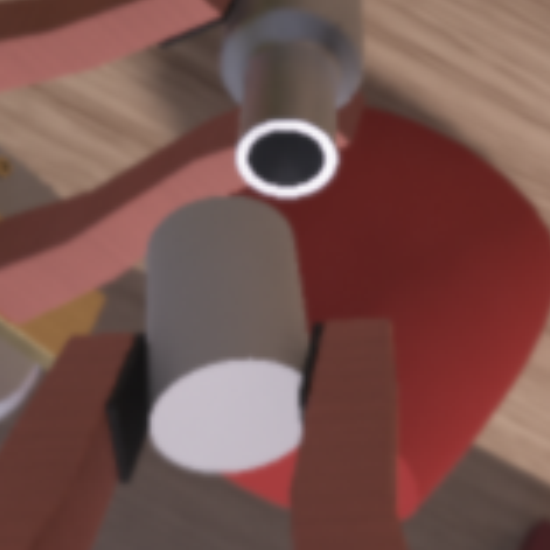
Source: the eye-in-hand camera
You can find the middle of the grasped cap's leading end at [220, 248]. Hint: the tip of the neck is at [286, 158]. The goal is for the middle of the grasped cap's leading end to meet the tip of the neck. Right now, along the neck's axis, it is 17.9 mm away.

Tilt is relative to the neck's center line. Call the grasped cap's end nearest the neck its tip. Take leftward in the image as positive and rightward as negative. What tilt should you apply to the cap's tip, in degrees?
-7°
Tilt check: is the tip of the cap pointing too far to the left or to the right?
left
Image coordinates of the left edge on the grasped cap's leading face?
[145, 251]
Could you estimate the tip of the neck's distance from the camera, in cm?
20.4 cm
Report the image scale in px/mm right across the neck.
7.1
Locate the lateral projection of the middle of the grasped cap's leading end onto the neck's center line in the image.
[281, 244]
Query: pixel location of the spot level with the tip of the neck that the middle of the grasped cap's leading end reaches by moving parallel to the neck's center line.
[230, 162]
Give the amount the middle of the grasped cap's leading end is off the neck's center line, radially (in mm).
8 mm
